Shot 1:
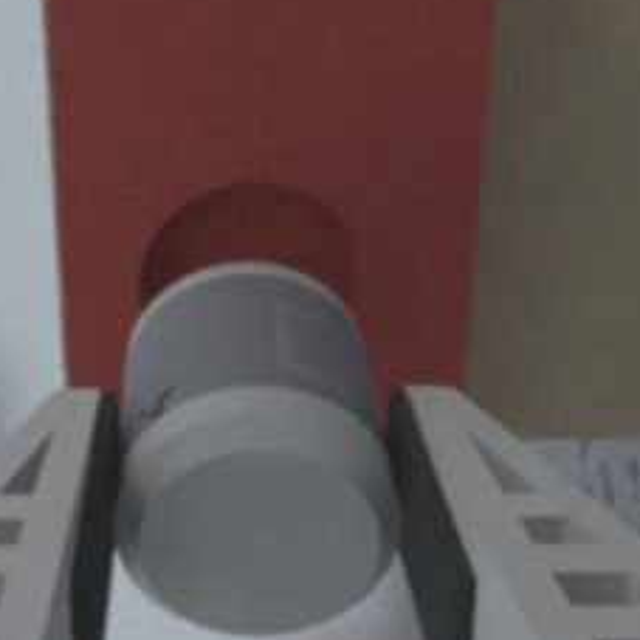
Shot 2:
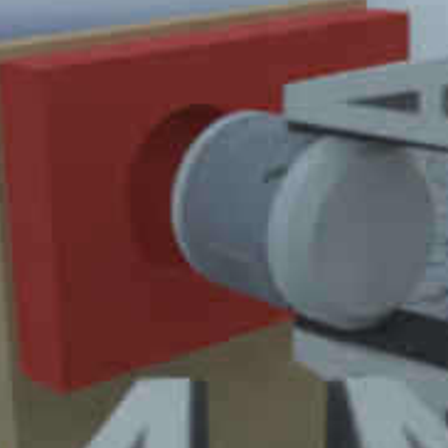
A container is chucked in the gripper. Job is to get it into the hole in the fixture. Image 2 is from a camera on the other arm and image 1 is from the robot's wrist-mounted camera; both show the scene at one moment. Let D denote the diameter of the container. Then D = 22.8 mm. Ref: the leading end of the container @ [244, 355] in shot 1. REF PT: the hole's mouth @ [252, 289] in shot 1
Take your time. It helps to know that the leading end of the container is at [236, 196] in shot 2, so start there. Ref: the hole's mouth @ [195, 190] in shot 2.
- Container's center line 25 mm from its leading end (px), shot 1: [257, 527]
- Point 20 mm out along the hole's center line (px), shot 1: [267, 380]
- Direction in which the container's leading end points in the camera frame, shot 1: [0.02, -0.46, 0.89]
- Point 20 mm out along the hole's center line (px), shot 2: [295, 216]
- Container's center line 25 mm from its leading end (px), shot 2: [362, 232]
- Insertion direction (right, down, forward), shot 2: [-0.62, -0.18, 0.76]
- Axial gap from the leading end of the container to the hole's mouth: 11.0 mm
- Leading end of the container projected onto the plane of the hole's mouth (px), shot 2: [183, 182]
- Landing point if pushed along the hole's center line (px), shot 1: [238, 307]

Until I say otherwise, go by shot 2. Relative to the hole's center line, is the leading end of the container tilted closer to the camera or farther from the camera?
Farther

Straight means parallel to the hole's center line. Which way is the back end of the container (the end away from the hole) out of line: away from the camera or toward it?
Toward it

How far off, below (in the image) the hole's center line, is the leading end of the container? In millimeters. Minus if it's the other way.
-0.6

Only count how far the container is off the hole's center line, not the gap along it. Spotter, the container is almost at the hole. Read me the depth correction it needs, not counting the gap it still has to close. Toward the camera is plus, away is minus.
-2.5 mm

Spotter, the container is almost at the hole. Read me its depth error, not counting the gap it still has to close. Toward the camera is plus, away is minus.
+2.5 mm

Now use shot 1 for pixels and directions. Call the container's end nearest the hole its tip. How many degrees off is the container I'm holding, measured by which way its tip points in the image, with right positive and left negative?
2°

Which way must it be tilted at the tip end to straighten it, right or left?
left
